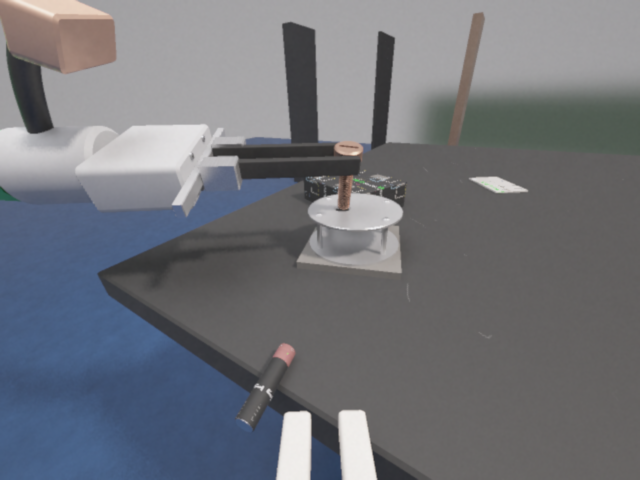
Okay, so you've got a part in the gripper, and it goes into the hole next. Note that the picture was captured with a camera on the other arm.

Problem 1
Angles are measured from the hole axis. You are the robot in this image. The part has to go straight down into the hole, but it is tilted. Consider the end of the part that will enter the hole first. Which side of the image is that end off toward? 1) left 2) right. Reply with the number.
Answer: 1

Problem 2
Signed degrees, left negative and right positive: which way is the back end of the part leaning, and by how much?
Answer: +3°

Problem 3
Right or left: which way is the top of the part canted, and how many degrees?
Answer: Right, 3 degrees

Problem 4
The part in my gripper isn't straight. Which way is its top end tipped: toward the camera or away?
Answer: Toward the camera.

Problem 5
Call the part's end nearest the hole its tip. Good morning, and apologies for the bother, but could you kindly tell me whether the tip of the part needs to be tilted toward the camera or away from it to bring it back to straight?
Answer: Toward
